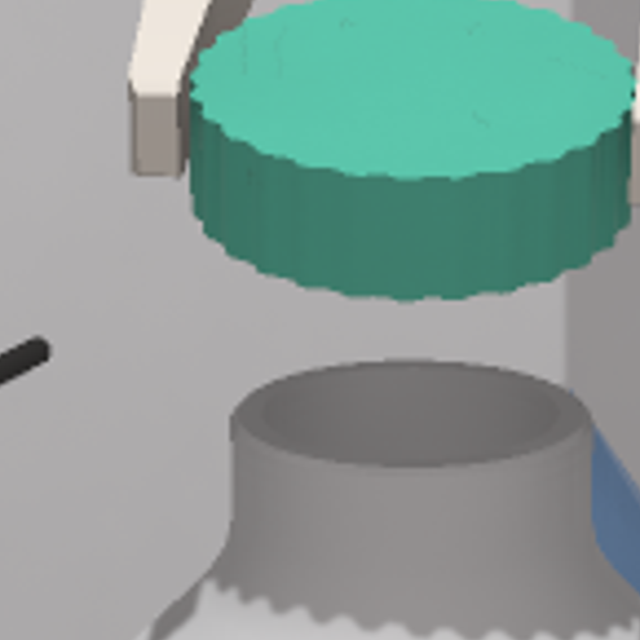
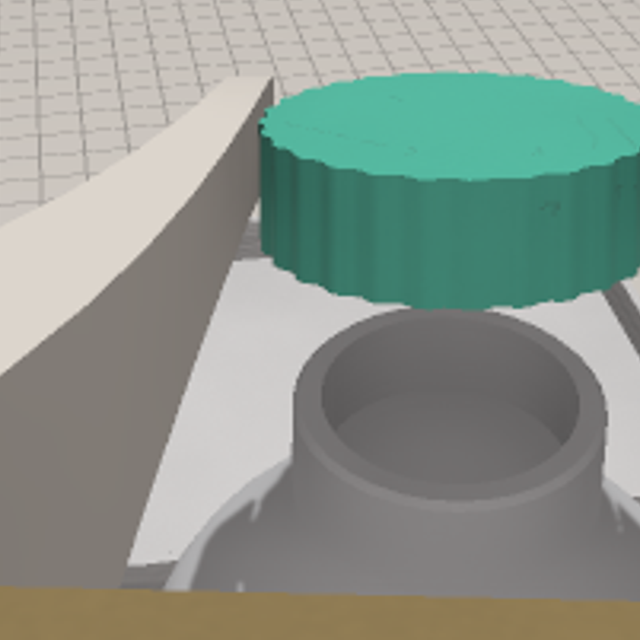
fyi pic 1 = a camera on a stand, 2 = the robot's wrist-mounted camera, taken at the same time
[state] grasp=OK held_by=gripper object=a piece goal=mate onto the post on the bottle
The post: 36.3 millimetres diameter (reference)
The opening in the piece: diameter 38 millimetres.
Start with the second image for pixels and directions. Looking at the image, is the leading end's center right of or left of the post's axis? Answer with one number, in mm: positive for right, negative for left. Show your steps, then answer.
Leading end at [458, 232], post at [450, 394]
Gap along the axis ≈ 22.0 mm
Pushed straight on, it lands at [450, 400]
Its miss has a component of 0.3 px right
Scale that way ≈ 8.7 px/mm
Offset = 0.3 / 8.7 = 0.0 mm
Final answer: 0.0

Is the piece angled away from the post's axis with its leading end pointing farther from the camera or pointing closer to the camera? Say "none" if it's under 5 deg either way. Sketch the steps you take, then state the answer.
If it were straight, the piece would be seen about 58° from end-on
It's seen about 71° from end-on
Its upper end leans 71 - 58 = 13° farther from the camera, so its leading end points closer to the camera
Final answer: Closer

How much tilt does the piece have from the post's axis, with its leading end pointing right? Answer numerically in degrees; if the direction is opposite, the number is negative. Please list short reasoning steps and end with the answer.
Leading end at [458, 232]
10 mm back along its center line: [459, 144]
If it were straight, that would be at [462, 152]
The difference has a component of 3.9 px left
At about 9.19 px/mm, that's 3.9 / 9.19 = 0.4 mm
Its upper end leans asin(0.4 / 10) = 2° that way, so its leading end points right
Final answer: 2

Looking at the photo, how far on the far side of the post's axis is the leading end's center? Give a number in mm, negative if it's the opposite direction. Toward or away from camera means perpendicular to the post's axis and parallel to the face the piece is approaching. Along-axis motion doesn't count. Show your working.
The second image: leading end at [458, 232], post at [450, 394]
The first image: leading end at [410, 196], post at [410, 411]
Let g be the gap along the axis, d the offset away from the second image's camera, and s the offset to the right in the second image
s ≈ 0.0 mm
In the second image it looks 16.8 mm out along the axis: 0.8 g + 0.61 d = 16.8
In the first image it looks 21.3 mm out along the axis: 0.95 g - 0.31 d + 0.04 s = 21.3
Solving: g = 22.0 mm, d = -1.3 mm
Final answer: -1.3
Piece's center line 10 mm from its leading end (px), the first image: [412, 105]
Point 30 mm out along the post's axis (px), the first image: [409, 120]
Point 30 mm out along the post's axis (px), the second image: [461, 162]
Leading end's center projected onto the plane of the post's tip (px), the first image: [411, 407]
